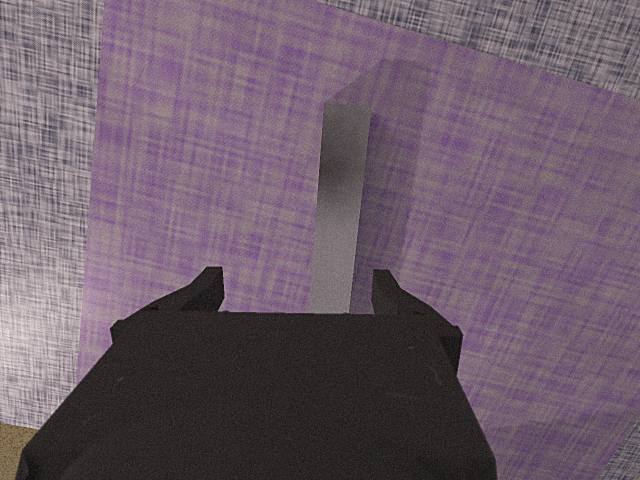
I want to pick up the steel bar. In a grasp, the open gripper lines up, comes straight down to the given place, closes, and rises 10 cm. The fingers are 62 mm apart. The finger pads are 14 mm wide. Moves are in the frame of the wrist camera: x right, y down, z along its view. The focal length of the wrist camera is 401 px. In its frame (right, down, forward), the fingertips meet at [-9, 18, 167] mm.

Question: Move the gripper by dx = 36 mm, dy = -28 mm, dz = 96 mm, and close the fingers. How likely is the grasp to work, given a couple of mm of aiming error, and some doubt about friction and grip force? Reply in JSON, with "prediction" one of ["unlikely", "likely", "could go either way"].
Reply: {"prediction": "could go either way"}

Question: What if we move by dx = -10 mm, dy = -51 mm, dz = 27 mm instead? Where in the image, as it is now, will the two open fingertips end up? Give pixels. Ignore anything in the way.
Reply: [216, 171] and [344, 172]

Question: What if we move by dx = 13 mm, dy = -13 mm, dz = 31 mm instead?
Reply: [265, 250] and [391, 252]
